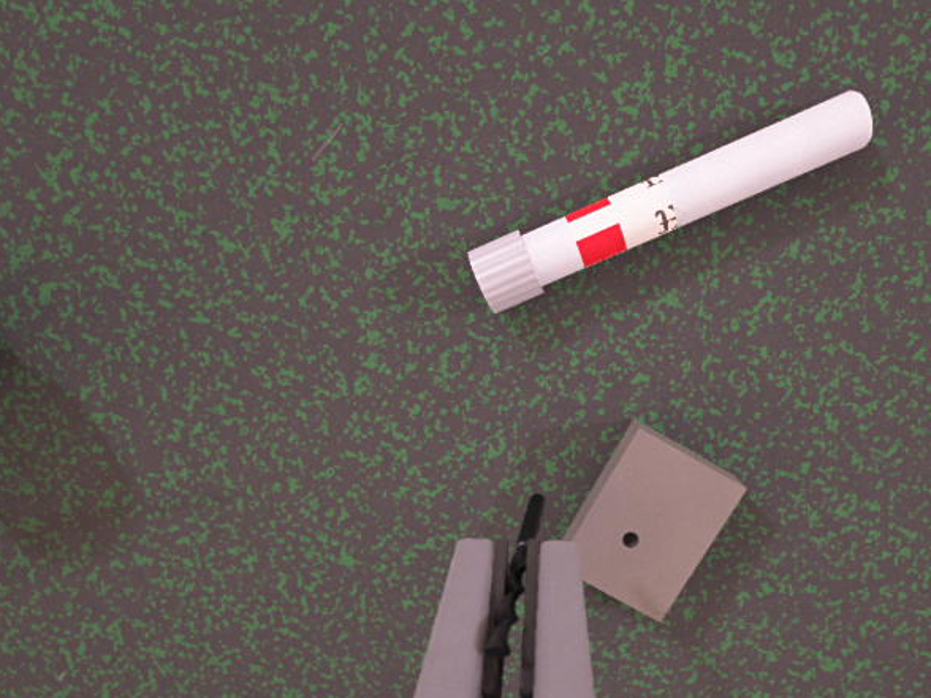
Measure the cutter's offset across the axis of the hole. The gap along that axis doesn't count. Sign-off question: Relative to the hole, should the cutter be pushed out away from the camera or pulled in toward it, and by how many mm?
Out away from the camera, 21.2 mm
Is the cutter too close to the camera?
Yes.
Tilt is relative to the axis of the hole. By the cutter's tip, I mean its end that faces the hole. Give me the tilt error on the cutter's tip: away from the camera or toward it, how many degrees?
Toward the camera, 4°
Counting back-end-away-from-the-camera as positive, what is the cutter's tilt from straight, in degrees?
4 degrees
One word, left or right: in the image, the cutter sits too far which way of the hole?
left
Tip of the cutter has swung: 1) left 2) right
2
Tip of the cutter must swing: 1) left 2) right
1
